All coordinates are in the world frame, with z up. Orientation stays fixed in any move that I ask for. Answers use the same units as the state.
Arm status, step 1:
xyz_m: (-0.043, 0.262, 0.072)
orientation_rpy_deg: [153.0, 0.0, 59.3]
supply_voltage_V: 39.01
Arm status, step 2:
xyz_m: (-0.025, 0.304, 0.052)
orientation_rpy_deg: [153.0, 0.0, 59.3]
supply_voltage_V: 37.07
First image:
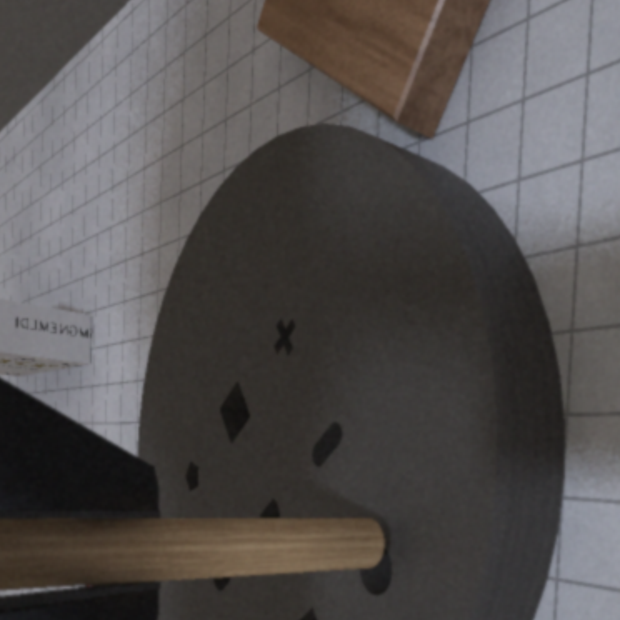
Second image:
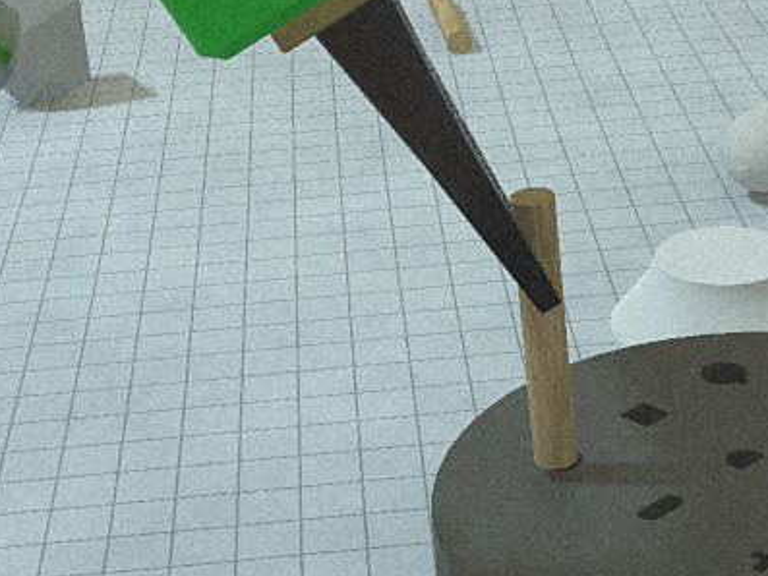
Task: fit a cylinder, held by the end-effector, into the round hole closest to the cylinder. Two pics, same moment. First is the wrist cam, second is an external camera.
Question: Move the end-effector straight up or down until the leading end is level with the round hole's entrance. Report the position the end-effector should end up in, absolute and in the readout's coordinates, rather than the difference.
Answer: (-0.025, 0.304, 0.049)
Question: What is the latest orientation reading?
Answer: [153.0, 0.0, 59.3]
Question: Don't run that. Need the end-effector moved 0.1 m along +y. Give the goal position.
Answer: (-0.025, 0.404, 0.052)
